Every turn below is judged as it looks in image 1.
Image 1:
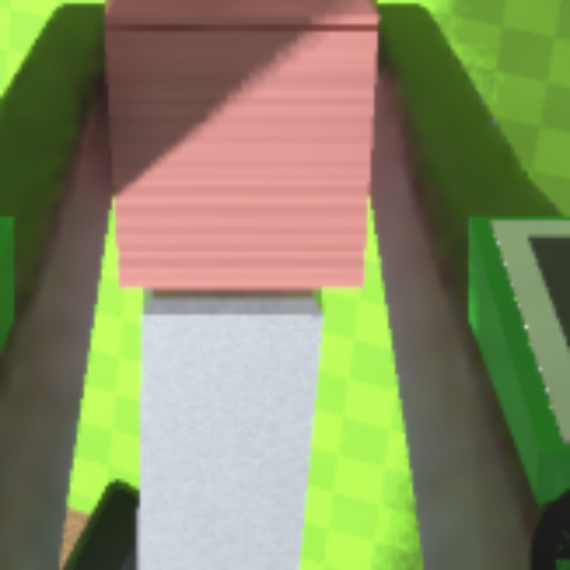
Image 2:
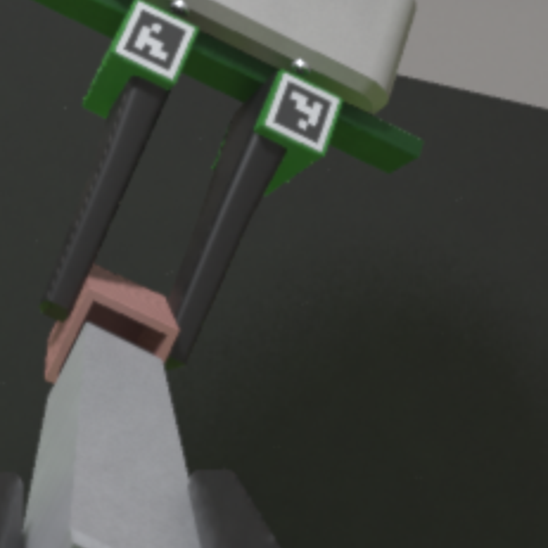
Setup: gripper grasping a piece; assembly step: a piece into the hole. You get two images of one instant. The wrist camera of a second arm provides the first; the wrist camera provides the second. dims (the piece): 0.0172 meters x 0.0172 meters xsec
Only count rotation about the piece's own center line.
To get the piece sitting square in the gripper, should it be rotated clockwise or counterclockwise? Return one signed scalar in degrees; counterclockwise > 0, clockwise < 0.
-27
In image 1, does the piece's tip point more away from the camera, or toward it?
Toward
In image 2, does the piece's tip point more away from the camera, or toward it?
Away
